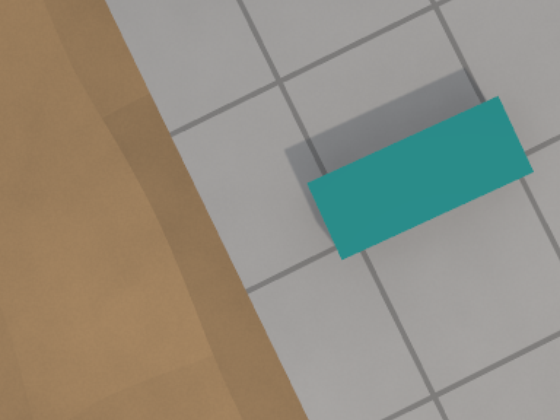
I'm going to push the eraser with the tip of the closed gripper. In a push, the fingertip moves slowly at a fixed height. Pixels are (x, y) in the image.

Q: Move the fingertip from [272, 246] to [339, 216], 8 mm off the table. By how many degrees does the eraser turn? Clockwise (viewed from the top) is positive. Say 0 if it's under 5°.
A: 0
